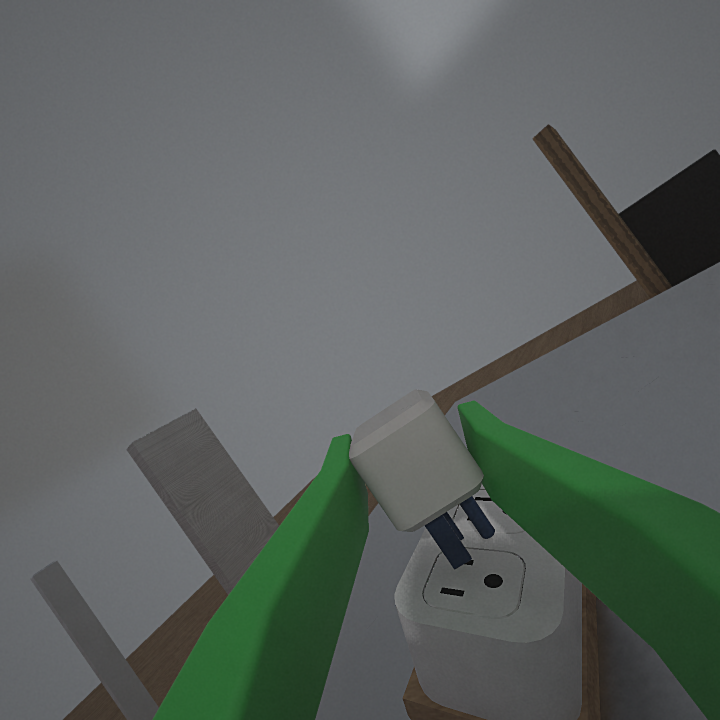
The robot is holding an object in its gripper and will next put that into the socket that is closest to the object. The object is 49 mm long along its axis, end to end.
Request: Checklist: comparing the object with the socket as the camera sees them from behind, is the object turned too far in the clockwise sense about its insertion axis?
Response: No
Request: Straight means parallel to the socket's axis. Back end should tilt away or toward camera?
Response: toward
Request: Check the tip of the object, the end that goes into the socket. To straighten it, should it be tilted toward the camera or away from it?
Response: Away from it
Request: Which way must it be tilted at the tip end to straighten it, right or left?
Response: left
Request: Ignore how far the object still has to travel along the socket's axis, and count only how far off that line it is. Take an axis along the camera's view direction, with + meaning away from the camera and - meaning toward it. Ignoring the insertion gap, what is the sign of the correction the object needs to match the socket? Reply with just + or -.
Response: -
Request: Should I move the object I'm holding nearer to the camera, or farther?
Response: I should move it nearer.
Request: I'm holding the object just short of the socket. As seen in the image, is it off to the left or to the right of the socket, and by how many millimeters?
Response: To the right, 2.5 mm
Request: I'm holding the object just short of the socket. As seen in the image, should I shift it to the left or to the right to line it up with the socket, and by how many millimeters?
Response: To the left, 2.5 mm
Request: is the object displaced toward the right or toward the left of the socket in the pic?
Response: toward the right
